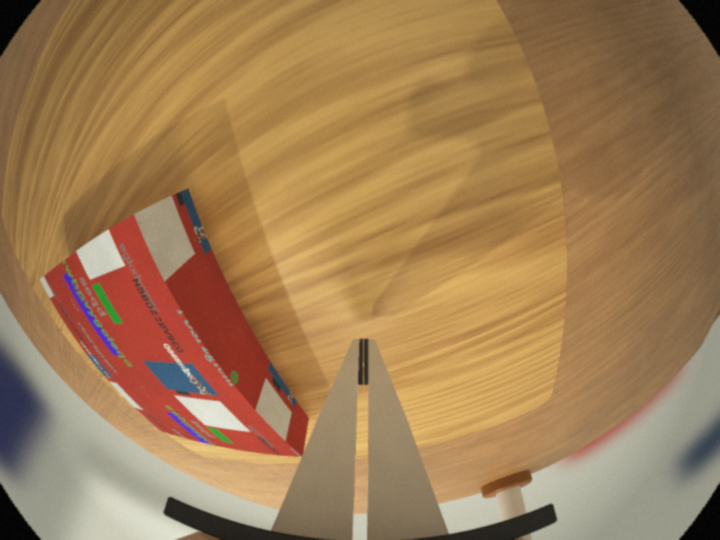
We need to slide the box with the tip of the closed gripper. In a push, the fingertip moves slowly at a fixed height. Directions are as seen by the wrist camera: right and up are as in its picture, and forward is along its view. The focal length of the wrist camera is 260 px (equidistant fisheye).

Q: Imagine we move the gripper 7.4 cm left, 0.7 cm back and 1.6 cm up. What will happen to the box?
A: It slides, and turns counterclockwise by about 15° (seen from above).
